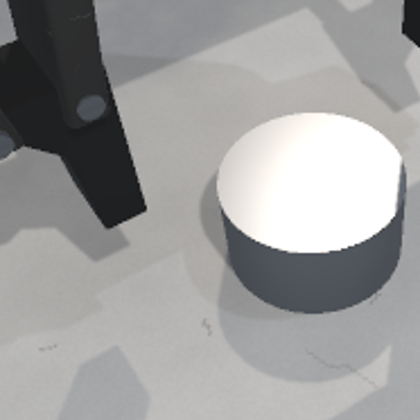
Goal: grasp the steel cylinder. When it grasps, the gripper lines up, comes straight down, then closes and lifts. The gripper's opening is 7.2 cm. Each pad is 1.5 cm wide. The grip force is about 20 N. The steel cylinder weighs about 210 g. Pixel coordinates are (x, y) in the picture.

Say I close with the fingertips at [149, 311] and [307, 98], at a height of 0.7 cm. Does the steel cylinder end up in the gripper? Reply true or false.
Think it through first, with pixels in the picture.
Way in: clear.
The fingers overlap it by 1.5 cm from their tips.
They meet a corner or a slope.
That's too steep for friction to hold.
Answer: false
